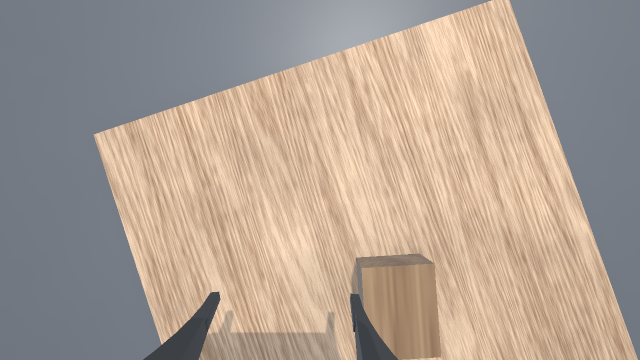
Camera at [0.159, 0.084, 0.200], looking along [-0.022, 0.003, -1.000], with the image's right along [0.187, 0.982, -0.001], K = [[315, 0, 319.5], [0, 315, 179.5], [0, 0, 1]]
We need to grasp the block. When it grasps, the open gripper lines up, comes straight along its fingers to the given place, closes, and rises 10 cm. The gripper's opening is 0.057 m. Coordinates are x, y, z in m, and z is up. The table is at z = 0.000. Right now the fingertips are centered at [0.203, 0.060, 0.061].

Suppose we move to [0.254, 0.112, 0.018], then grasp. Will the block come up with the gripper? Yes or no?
Yes

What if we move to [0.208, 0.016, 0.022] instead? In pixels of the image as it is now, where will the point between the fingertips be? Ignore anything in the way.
[216, 295]

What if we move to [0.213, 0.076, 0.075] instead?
[327, 327]

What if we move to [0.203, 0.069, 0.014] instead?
[309, 265]
